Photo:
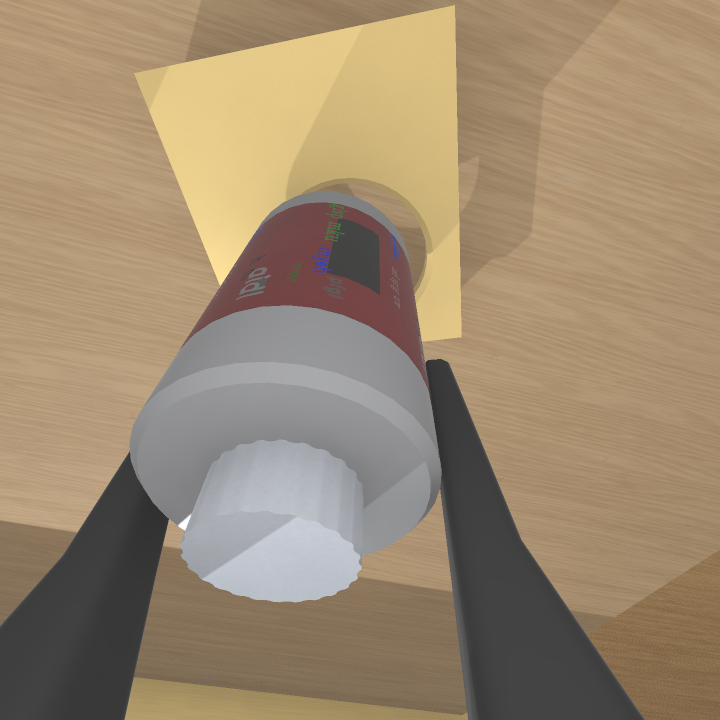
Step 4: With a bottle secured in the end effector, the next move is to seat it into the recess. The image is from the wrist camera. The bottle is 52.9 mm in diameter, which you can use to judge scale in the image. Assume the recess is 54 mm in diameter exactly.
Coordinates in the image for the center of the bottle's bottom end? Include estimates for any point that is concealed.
(330, 271)

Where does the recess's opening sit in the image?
(351, 263)

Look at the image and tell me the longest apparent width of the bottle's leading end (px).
147

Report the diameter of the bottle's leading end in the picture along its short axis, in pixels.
134

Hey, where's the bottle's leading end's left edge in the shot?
(257, 259)

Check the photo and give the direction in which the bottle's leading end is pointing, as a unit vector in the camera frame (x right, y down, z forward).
[0.03, -0.60, 0.80]

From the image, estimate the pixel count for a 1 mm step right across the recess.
2.8

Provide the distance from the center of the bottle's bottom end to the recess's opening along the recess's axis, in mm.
10

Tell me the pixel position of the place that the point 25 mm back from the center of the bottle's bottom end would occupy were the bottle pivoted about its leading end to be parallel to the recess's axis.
(322, 309)

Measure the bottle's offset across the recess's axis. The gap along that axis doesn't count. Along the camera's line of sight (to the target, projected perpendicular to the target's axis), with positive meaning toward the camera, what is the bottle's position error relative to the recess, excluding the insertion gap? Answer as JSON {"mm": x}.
{"mm": 1}

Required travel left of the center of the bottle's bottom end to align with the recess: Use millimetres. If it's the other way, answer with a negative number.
-7

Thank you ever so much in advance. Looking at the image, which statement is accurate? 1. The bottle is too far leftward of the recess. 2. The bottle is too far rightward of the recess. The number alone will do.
1

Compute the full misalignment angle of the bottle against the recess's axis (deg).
0
